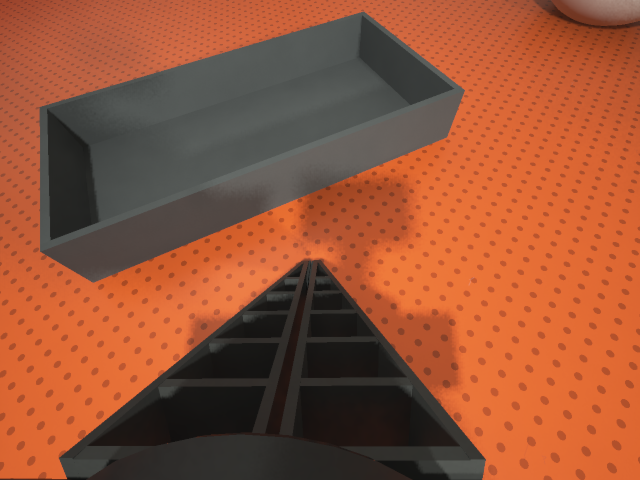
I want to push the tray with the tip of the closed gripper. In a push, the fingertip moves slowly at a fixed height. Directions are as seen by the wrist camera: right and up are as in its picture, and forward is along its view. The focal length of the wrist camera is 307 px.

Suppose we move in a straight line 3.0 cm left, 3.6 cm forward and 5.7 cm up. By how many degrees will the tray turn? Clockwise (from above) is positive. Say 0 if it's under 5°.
0
